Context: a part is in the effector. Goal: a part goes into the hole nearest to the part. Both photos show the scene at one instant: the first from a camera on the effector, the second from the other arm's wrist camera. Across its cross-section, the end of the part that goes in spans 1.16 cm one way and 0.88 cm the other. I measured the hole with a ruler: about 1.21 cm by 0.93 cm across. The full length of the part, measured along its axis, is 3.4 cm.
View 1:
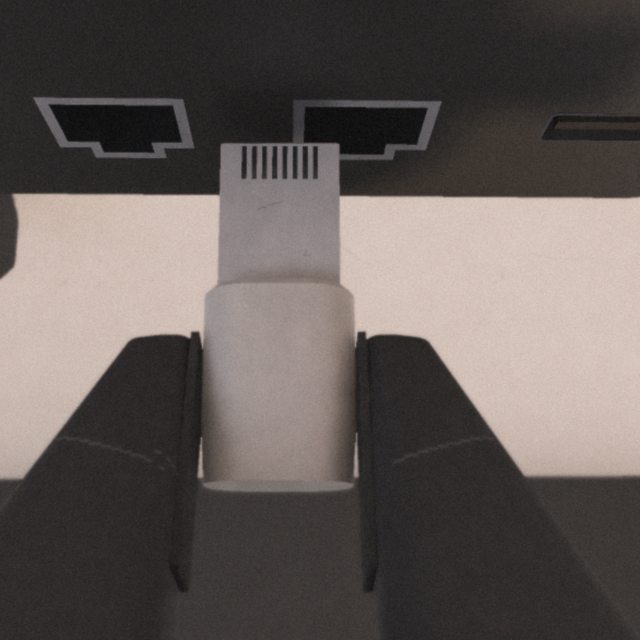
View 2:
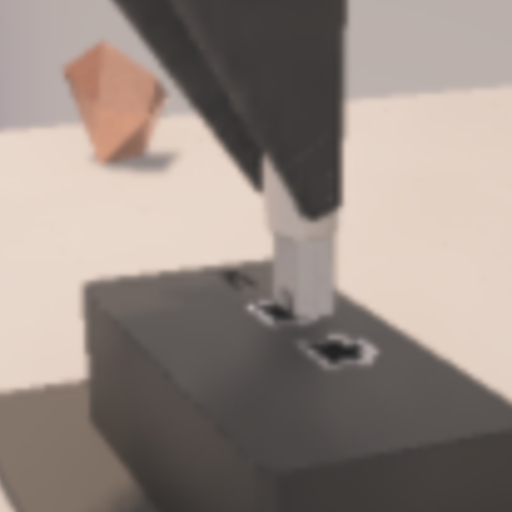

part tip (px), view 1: (280, 158)
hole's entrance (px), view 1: (363, 126)
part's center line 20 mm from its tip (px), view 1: (279, 346)
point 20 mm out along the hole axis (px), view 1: (366, 312)
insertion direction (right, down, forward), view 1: [0.00, -0.98, 0.22]
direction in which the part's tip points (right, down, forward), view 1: [0.00, -0.98, 0.22]
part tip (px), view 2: (302, 308)
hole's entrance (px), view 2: (282, 312)
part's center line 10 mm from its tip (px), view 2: (302, 256)
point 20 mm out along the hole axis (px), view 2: (280, 211)
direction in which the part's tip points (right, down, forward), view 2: [0.01, 0.93, 0.36]
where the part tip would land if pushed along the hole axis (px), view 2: (303, 324)
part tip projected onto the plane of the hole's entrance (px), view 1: (281, 129)
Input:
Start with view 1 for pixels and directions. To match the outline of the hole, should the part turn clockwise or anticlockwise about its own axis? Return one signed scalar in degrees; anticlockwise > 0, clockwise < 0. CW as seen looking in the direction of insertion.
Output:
-1
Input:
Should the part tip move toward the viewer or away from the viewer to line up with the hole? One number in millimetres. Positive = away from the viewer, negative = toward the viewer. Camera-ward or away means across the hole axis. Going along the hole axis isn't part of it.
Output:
-0.4
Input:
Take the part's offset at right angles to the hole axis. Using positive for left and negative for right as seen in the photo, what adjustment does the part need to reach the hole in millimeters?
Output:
-8.5 mm
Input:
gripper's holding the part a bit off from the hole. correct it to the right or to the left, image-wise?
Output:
to the right
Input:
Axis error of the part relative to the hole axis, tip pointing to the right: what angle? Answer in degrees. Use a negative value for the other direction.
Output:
0
